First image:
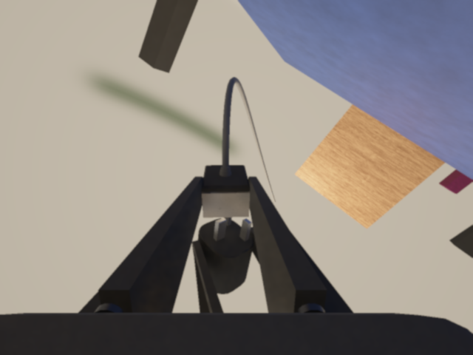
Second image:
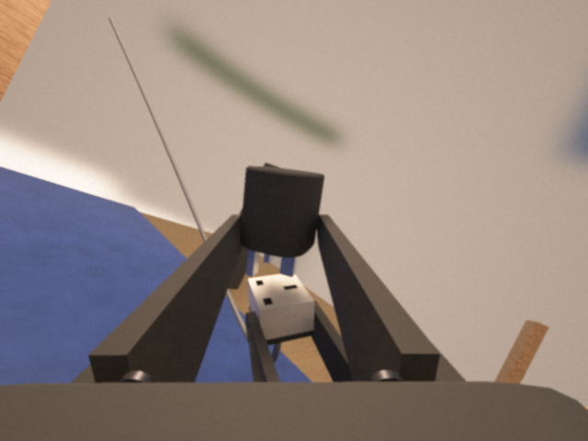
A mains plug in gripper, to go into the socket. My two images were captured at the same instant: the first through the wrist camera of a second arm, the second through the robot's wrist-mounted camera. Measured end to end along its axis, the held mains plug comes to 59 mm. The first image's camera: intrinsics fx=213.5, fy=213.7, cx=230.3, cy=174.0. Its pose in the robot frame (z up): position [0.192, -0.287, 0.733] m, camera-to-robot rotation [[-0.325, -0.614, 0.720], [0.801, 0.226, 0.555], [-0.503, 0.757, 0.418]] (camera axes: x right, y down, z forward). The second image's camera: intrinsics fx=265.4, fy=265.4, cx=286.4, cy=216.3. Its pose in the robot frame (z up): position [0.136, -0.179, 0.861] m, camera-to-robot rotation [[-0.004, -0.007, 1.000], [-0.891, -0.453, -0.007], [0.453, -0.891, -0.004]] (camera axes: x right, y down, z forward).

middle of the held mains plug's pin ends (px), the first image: (228, 217)
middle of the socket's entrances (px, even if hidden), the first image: (225, 202)
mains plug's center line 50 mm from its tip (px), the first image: (221, 263)
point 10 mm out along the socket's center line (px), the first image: (225, 213)
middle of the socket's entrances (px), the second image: (278, 289)
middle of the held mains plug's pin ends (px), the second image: (275, 271)
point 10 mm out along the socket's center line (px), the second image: (278, 273)
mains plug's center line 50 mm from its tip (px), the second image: (285, 187)
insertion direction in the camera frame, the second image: [-0.01, 0.97, 0.25]
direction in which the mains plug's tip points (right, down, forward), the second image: [-0.12, 0.97, 0.21]
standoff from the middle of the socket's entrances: 12 mm
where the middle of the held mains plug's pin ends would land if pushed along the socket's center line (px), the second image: (275, 290)
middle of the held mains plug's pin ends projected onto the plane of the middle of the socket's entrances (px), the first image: (229, 203)
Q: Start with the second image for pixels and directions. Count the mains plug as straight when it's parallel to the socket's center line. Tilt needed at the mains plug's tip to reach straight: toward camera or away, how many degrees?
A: Away, 1.9°
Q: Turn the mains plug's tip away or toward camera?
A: away
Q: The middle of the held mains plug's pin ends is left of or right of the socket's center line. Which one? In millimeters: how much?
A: left, 2 mm
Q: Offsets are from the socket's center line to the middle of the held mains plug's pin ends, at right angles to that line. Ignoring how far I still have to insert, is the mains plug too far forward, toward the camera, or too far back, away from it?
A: It's too far forward.
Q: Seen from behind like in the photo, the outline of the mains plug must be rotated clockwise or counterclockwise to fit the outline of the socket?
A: counterclockwise
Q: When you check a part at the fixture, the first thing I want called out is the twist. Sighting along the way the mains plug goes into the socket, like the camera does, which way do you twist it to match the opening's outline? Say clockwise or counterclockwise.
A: counterclockwise
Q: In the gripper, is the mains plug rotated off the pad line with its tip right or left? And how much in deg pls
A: left, 7.0°
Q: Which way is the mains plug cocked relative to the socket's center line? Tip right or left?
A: left
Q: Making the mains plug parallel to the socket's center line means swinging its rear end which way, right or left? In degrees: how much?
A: left, 6.6°
